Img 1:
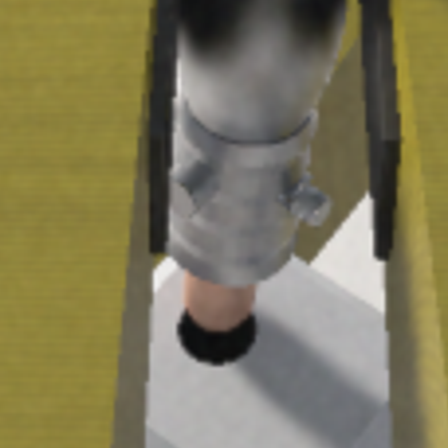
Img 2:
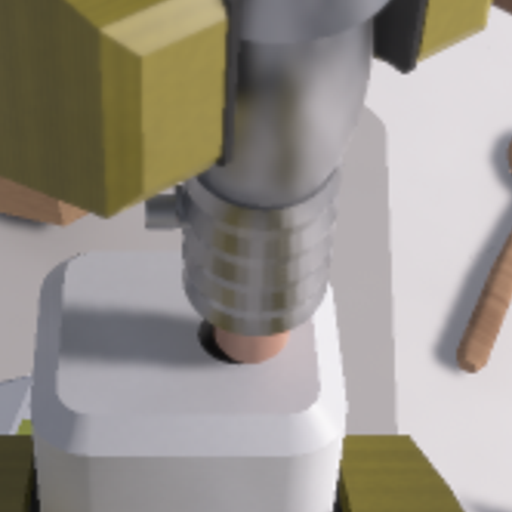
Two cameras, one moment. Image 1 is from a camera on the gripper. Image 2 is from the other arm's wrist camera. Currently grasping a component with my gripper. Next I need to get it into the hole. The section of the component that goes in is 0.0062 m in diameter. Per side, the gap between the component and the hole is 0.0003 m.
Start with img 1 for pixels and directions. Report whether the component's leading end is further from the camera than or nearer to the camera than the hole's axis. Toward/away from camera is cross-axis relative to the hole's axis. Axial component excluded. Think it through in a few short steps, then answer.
Img 1: tip at [216, 308], hole at [217, 328]
Img 2: tip at [250, 340], hole at [238, 334]
Let g be the gap along the axis, d the offset away from img 1's camera, and s the offset to the right in img 1
s ≈ 0.0 mm
In img 1 it looks 1.6 mm out along the axis: 0.54 g + 0.84 d = 1.6
In img 2 it looks -0.4 mm out along the axis: 0.68 g - 0.53 d - 0.51 s = -0.4
Solving: g = 0.6 mm, d = 1.5 mm
=> Further
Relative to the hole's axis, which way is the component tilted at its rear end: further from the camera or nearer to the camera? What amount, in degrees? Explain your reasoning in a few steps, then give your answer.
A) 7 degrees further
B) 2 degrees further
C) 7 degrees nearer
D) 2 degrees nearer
Tip at [216, 308]
30 mm back along its center line: [256, 38]
If it were straight, that would be at [209, 73]
The difference has a component of 37.5 px further from the camera
At about 10.3 px/mm, that's 37.5 / 10.3 = 3.6 mm
Its rear end leans asin(3.6 / 30) = 7° that way, so its tip points nearer to the camera
=> A
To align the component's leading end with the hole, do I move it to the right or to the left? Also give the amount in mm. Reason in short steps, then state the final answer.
Tip at [216, 308], hole at [217, 328]
Gap along the axis ≈ 0.5 mm
Pushed straight in, it lands at [216, 312]
Its miss has a component of 0.2 px to the left
Scale that way ≈ 11.89 px/mm
Offset = 0.2 / 11.89 = 0.0 mm
=> 0.0 mm
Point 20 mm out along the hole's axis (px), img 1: [213, 179]
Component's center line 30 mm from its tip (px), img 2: [266, 89]
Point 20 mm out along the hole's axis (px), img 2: [248, 148]
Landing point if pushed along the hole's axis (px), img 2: [250, 345]
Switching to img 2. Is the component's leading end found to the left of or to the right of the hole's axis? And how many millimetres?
Right, 1.1 mm
